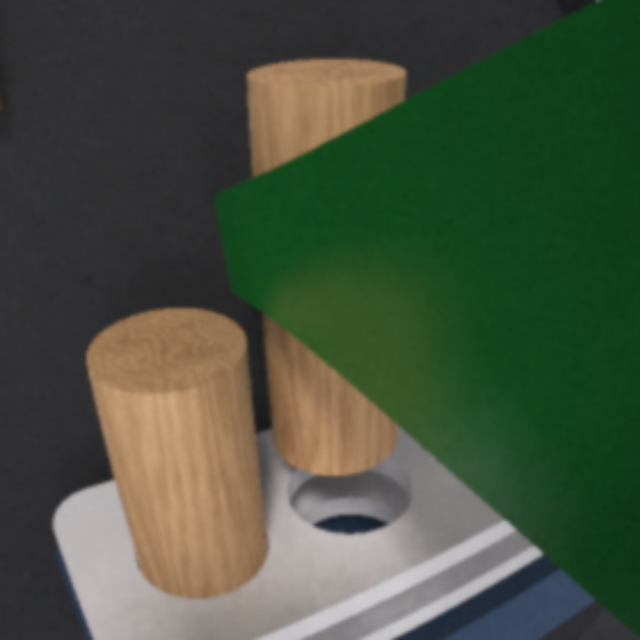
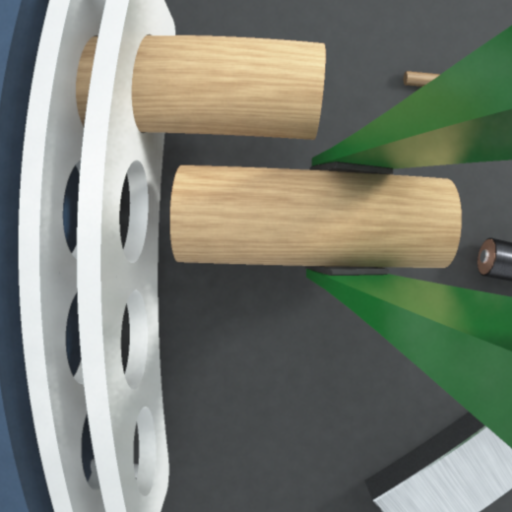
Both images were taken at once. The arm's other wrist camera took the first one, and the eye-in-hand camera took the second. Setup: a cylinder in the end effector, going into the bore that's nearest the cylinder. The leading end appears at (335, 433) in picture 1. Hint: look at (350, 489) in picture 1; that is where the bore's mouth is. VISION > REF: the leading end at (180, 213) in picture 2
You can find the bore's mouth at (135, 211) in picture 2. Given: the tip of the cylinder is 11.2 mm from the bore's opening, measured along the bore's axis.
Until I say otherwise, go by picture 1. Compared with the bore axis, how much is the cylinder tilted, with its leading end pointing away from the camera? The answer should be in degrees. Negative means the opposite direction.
0
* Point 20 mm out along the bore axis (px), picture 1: (349, 414)
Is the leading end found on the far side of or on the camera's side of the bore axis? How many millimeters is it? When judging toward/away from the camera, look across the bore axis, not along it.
Far side, 4.9 mm
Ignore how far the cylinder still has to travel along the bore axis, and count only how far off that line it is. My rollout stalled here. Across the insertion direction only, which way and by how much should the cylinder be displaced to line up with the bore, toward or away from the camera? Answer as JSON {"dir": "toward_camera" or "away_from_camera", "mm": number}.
{"dir": "toward_camera", "mm": 4.9}
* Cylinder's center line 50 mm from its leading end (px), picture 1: (328, 204)
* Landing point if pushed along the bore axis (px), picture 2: (140, 212)
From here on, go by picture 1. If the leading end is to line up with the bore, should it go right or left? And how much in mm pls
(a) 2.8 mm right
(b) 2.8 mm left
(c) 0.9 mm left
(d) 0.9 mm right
a
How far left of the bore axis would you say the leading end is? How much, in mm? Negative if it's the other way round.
+2.8
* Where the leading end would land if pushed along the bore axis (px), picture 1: (336, 474)
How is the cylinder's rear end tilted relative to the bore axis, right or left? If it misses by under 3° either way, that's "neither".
neither
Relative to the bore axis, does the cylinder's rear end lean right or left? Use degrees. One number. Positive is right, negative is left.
0
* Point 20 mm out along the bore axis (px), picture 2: (209, 214)
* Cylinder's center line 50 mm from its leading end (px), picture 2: (364, 220)
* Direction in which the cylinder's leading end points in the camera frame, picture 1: [0.00, 0.91, 0.42]
